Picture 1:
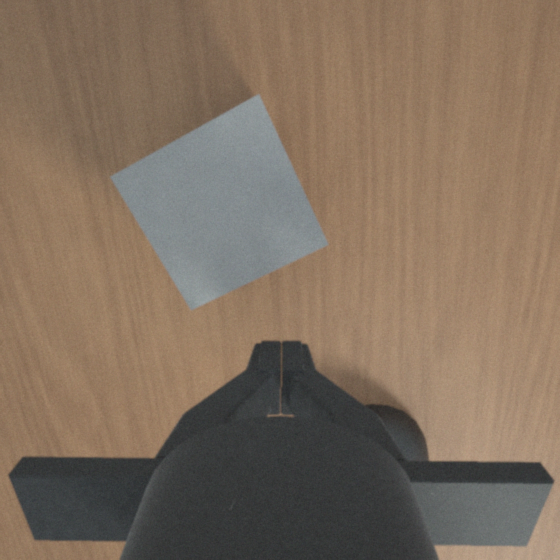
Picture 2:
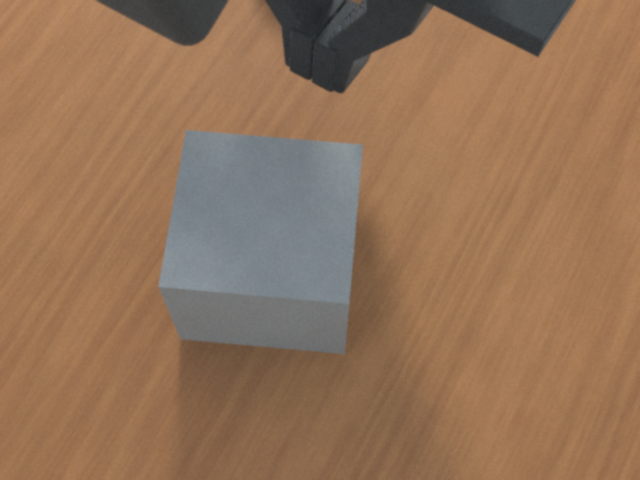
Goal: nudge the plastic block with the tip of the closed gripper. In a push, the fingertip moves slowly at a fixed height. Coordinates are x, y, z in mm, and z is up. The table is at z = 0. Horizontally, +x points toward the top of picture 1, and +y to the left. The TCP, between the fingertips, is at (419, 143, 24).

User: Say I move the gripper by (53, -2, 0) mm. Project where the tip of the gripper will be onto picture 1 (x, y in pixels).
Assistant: (286, 232)

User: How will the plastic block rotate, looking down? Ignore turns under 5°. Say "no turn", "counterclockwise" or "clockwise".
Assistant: counterclockwise
